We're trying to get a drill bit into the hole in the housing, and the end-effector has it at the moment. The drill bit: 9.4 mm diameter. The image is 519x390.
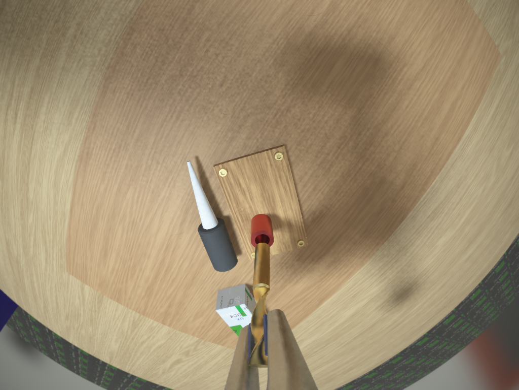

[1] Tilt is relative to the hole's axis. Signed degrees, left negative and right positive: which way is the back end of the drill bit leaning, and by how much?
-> -3°

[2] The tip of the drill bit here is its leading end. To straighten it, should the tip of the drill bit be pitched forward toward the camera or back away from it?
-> The tip should be pitched back away from the camera.

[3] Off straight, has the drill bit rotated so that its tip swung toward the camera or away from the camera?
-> Toward the camera
